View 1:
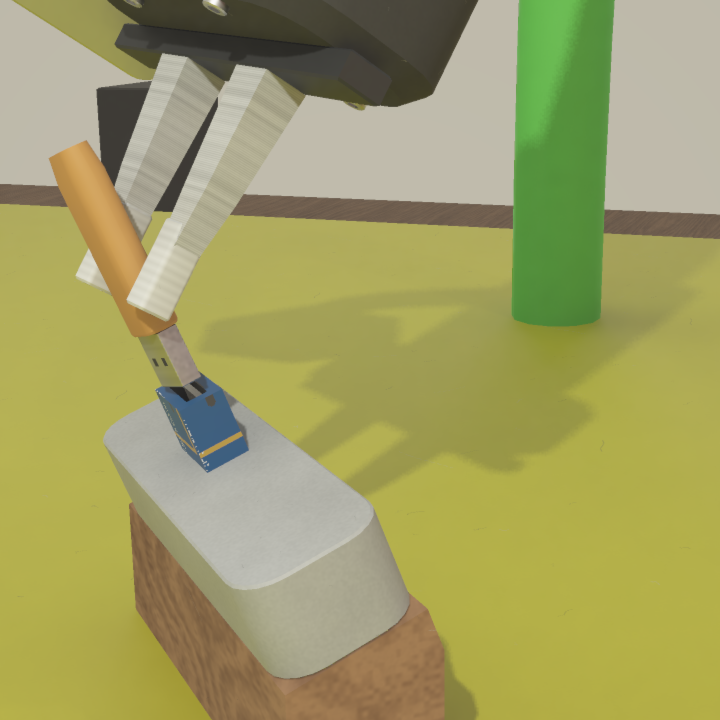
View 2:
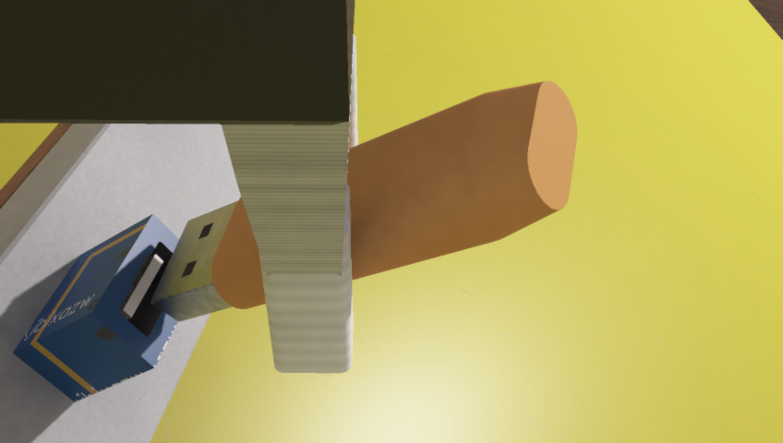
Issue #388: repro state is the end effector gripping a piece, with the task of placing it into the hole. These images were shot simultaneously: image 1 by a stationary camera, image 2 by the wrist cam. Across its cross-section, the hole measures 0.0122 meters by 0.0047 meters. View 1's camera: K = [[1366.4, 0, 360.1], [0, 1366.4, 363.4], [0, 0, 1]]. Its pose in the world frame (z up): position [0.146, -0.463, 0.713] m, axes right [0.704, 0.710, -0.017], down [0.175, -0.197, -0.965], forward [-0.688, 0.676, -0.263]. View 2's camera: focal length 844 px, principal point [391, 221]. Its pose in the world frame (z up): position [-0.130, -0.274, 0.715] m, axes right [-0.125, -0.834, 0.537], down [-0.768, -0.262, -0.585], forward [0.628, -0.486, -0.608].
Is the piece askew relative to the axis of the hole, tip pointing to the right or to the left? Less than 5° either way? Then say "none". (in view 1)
none
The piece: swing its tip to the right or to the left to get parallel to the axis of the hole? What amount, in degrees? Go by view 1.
left, 1.7°
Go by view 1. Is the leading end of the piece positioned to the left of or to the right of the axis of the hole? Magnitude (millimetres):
left, 0.5 mm
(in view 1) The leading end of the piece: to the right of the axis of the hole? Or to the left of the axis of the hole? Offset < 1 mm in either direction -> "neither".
neither
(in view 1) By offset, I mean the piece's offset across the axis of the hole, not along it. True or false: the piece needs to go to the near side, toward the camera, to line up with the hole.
False
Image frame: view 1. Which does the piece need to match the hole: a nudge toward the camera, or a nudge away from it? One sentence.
It needs a nudge away from the camera.
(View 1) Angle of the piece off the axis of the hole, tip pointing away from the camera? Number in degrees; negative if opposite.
-11.2
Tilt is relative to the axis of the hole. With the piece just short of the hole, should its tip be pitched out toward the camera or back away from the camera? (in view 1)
Back away from the camera
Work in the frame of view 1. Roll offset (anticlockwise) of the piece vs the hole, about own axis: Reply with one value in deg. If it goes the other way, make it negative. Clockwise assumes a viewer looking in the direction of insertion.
9.3
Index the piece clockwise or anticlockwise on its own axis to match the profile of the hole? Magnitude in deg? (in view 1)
clockwise, 9.3°
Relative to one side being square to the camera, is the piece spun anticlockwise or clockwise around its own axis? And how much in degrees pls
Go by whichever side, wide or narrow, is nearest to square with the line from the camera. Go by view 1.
anticlockwise, 18.5°
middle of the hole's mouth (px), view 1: [187, 389]
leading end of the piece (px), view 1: [181, 382]
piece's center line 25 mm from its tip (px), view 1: [126, 270]
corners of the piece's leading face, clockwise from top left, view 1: [162, 387], [180, 377], [202, 377], [183, 387]
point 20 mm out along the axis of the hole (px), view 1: [148, 303]
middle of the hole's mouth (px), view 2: [153, 287]
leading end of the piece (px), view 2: [183, 270]
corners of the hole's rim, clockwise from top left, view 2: [159, 240], [186, 265], [147, 338], [117, 311]
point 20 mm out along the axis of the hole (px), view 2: [277, 225]
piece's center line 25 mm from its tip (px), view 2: [330, 220]
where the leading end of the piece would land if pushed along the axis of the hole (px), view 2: [167, 278]
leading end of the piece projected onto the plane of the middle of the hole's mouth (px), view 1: [187, 394]
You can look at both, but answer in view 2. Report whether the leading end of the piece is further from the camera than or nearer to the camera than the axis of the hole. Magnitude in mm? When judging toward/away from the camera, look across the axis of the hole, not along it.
further, 2.6 mm
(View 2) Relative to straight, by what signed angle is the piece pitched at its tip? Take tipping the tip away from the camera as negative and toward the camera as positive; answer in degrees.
-10.3°
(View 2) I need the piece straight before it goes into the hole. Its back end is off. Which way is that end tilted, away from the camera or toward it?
Toward the camera.
